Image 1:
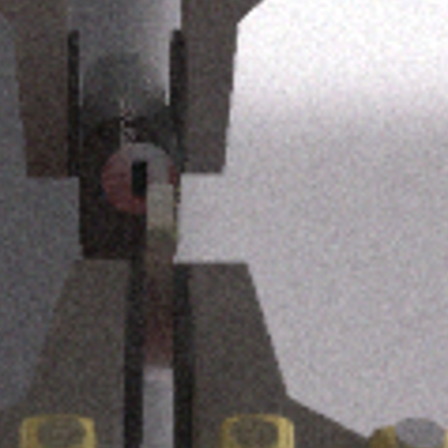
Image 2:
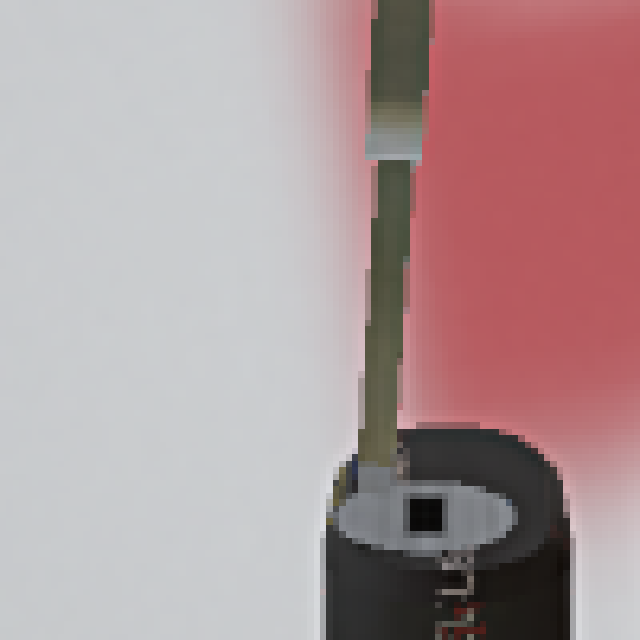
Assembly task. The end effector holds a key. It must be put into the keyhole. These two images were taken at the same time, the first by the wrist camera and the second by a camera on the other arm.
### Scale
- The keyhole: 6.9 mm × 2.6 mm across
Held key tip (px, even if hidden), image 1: (160, 178)
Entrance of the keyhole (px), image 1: (139, 178)
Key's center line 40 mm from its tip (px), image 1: (159, 297)
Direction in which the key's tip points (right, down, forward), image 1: [-0.03, -0.23, 0.97]
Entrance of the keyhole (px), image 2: (425, 516)
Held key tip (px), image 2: (375, 488)
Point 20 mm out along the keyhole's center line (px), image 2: (424, 236)
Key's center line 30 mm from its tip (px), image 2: (403, 53)
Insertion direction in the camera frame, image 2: [0.00, 0.97, 0.25]
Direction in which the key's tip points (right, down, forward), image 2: [-0.07, 0.97, 0.25]
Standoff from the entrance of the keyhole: 2.4 mm
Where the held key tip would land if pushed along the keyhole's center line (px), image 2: (375, 521)
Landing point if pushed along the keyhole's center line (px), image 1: (159, 172)
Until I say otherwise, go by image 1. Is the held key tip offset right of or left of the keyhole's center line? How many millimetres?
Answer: Right, 3.5 mm
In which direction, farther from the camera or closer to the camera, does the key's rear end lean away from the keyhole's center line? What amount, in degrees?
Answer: Closer, 1 degree
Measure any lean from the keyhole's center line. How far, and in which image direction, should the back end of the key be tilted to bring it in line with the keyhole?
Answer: 4° to the right
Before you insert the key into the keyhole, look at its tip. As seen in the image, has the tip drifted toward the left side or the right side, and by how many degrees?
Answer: The right side, 4 degrees
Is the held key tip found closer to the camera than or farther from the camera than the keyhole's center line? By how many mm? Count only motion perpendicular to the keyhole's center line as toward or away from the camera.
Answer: Closer, 0.5 mm
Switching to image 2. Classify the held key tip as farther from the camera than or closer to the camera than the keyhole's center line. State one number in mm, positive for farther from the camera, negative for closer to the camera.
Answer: -0.8
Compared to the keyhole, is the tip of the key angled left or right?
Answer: Left.
